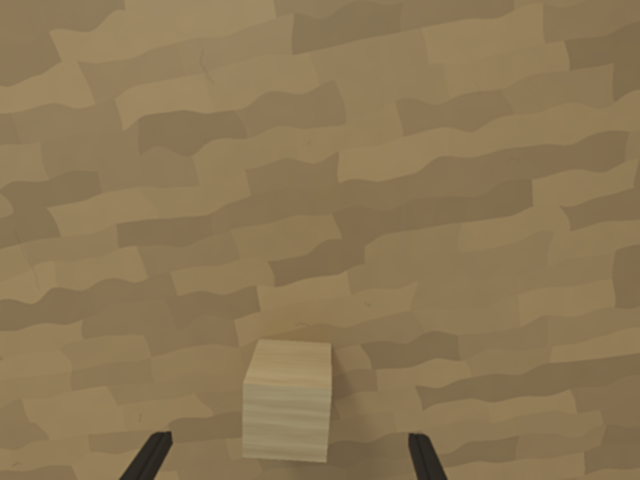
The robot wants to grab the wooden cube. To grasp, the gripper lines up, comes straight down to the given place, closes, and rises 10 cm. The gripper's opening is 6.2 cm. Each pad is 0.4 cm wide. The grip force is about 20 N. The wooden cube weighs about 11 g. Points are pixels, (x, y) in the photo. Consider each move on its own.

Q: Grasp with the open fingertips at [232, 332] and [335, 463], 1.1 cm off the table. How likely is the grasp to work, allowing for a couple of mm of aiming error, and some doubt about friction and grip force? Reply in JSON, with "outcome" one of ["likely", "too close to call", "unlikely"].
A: {"outcome": "too close to call"}

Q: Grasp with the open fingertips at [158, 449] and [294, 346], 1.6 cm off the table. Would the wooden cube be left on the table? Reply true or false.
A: true

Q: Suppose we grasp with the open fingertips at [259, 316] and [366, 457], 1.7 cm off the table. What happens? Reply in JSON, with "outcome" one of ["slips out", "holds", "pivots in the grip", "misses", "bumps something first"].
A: {"outcome": "slips out"}

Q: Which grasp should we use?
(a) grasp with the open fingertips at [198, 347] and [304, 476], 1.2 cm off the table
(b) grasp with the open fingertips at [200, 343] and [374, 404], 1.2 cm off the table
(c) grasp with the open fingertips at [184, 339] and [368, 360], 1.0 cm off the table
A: (b)
